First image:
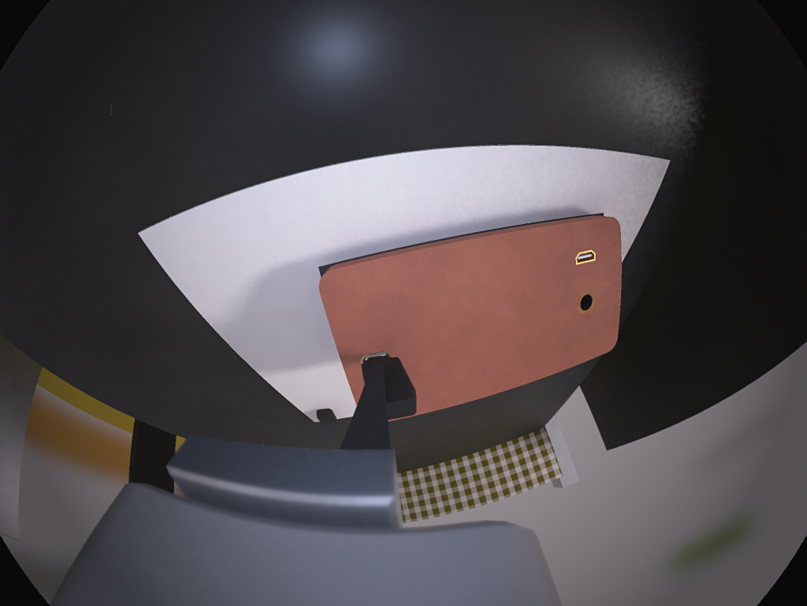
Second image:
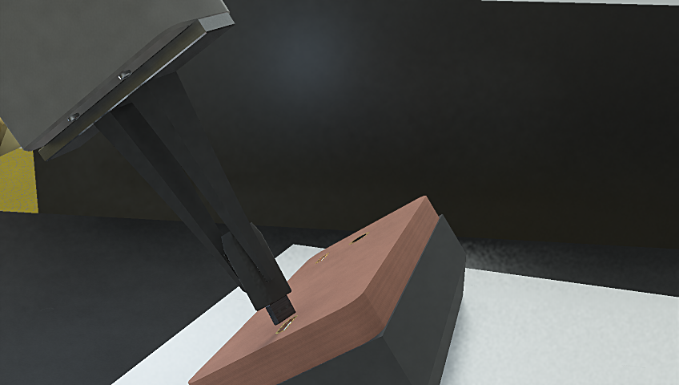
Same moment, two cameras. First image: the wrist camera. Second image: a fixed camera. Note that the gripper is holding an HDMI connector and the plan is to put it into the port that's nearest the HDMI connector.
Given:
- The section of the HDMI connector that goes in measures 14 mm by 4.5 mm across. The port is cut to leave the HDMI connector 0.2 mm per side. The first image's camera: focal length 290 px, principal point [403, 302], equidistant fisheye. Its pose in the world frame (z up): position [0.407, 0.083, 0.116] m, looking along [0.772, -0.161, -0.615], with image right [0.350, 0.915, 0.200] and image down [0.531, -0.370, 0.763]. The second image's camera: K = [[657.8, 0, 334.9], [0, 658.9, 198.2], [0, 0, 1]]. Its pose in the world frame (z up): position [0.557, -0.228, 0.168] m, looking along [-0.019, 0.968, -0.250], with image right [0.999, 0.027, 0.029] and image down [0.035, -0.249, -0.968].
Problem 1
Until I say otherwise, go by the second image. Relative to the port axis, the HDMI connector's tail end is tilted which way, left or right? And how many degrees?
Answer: 3.7 degrees right

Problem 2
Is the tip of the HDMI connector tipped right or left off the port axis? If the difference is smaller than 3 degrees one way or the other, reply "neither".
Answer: Left

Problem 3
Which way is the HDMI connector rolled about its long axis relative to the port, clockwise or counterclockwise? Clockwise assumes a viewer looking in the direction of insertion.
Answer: Clockwise

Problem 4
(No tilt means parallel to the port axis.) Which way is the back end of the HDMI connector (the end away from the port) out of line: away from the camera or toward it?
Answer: Away from the camera

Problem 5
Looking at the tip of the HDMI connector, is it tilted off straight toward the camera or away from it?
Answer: Toward
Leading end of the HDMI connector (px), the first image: [378, 359]
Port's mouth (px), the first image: [375, 358]
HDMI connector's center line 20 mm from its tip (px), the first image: [385, 378]
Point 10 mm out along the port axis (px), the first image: [376, 367]
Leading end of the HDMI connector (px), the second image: [284, 319]
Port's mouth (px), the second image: [285, 325]
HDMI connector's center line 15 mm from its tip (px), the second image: [268, 289]
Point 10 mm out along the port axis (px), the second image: [273, 305]
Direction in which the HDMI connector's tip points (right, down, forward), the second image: [0.48, 0.88, -0.06]
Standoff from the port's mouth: 2.2 mm
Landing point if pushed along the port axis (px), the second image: [286, 323]
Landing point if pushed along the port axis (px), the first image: [378, 357]

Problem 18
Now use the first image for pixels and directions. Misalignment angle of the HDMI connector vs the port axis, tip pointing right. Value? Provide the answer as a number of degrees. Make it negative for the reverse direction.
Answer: -7.3

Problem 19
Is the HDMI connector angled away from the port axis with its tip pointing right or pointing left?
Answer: Left
